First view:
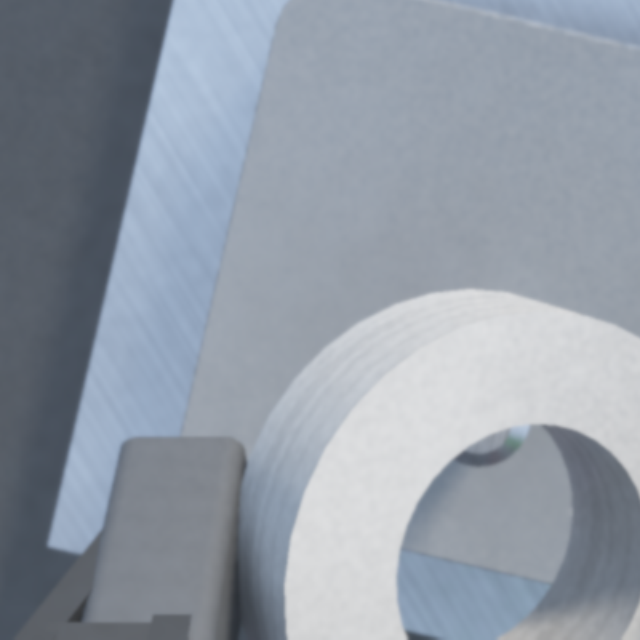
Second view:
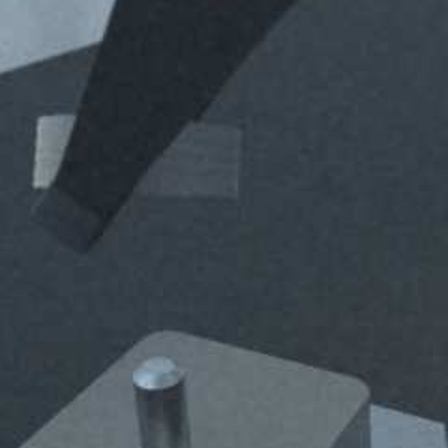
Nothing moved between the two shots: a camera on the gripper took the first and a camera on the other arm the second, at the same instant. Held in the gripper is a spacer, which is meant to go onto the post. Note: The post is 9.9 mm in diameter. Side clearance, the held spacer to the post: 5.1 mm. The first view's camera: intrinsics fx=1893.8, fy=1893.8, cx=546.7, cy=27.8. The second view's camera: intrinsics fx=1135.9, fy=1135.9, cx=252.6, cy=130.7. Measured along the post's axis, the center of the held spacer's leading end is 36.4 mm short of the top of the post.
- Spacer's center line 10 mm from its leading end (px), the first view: (512, 556)
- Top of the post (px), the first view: (479, 420)
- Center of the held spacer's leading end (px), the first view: (457, 523)
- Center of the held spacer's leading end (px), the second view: (136, 194)
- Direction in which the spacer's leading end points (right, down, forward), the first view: [-0.45, 0.00, 0.90]
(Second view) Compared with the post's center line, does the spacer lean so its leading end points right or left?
Left
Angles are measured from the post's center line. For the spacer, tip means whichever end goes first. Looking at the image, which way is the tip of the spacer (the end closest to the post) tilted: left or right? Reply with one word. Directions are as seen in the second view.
left
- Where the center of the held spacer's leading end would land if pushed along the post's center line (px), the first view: (475, 415)
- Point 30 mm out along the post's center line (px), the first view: (465, 506)
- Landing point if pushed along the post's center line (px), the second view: (154, 367)
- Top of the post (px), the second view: (157, 366)
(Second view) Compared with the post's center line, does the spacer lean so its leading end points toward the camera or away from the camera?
Toward
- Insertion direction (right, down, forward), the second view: [0.06, 0.93, 0.37]
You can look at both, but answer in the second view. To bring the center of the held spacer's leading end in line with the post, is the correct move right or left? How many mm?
Right, 0.6 mm
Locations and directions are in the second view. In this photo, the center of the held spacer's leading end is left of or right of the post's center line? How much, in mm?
Left, 0.6 mm
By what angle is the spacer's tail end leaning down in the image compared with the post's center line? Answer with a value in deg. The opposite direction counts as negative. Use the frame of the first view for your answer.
-1
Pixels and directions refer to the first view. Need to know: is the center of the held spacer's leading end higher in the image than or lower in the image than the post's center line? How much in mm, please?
Higher, 0.5 mm
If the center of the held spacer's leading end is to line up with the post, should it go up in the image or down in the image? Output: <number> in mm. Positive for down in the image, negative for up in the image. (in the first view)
+0.5
